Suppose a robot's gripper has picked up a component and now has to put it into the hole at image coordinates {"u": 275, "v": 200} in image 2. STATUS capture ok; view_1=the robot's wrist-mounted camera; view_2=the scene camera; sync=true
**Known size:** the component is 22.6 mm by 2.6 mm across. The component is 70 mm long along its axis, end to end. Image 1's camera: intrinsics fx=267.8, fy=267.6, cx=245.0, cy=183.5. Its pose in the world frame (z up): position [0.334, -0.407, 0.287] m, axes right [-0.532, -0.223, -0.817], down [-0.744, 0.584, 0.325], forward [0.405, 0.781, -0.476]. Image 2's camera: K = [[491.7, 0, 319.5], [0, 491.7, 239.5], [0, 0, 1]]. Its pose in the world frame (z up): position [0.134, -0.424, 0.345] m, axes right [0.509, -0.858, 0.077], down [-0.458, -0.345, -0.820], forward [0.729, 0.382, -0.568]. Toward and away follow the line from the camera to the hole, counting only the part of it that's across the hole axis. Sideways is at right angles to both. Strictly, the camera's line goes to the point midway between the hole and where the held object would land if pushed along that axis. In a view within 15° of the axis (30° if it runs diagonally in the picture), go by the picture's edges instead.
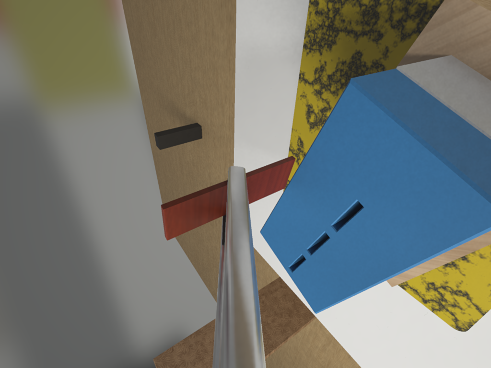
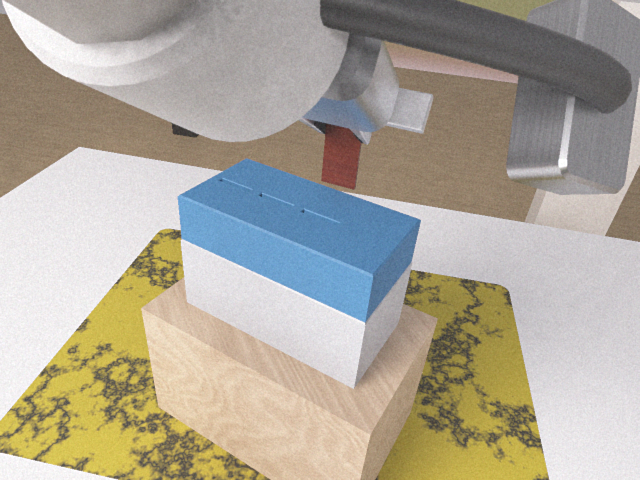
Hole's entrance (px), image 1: [317, 244]
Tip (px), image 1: [288, 172]
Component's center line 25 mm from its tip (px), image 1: [251, 188]
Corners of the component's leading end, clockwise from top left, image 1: [292, 155], [296, 158], [284, 188], [282, 185]
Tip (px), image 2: [338, 184]
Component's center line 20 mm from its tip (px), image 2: [341, 156]
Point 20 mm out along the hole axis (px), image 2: [276, 170]
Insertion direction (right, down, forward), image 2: [-0.08, 0.82, 0.57]
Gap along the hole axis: 0.3 cm
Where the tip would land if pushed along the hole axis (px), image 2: [337, 188]
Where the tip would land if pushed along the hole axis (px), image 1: [292, 171]

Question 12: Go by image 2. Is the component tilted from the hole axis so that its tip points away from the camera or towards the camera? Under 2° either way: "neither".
neither

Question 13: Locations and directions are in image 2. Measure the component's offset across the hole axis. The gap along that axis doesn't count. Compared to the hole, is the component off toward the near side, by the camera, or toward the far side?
Toward the far side, 21 mm.

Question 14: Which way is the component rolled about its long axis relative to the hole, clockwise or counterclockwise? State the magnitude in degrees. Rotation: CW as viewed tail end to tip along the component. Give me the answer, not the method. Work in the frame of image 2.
8.1° counterclockwise

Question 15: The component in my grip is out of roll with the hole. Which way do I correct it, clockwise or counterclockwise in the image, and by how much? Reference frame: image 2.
Clockwise, by 8.1°.

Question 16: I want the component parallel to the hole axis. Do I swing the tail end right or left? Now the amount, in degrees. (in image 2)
0.0°
